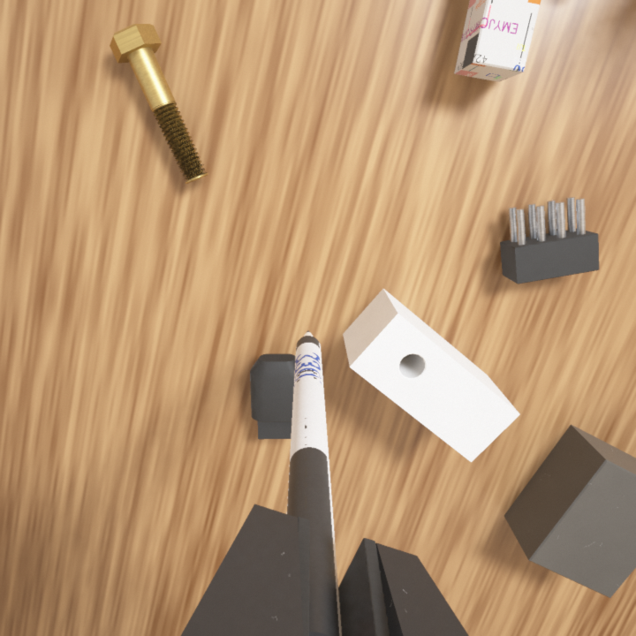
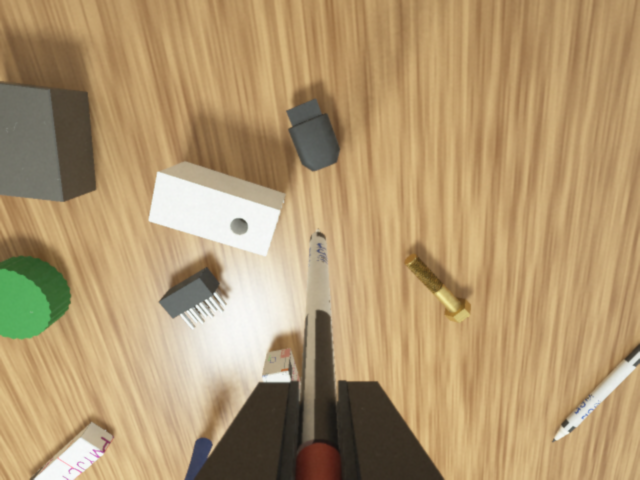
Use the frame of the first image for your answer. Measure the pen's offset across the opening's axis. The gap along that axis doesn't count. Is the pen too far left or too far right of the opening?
left

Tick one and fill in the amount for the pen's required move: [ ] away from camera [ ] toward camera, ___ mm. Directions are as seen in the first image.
Away from camera, 26 mm

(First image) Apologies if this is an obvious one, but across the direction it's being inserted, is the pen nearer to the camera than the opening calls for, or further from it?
nearer
